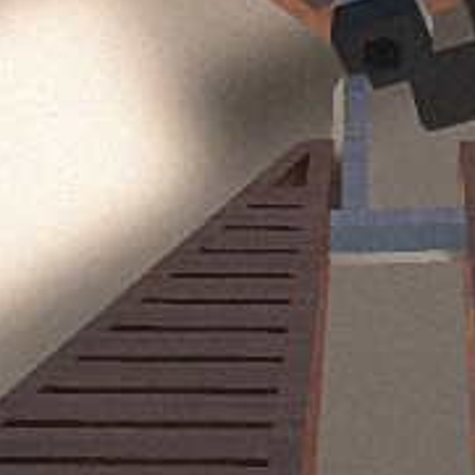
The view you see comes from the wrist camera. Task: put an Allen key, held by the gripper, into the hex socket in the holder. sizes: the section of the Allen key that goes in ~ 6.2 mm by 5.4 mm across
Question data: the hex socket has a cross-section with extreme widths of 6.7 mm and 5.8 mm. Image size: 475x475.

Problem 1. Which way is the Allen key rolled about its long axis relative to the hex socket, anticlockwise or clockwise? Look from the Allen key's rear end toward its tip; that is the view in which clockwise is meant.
clockwise
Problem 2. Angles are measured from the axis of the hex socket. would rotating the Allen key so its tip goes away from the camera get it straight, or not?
no
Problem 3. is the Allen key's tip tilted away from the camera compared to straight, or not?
yes
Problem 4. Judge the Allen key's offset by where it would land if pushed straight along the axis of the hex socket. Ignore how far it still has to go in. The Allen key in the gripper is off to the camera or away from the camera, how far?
Away from the camera, 2 mm.
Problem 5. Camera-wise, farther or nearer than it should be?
Farther
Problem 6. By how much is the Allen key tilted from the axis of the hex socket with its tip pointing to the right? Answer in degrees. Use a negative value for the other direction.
-3
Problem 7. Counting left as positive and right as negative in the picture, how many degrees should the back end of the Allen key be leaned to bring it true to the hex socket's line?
3°
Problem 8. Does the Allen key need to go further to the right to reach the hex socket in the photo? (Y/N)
Y
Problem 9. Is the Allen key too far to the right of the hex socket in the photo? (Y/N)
N
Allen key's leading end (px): [354, 89]
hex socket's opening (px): [382, 55]
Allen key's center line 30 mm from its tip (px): [355, 204]
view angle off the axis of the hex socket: 35°
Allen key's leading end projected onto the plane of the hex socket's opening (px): [355, 67]
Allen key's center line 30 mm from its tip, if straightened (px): [342, 233]
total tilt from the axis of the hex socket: 9°
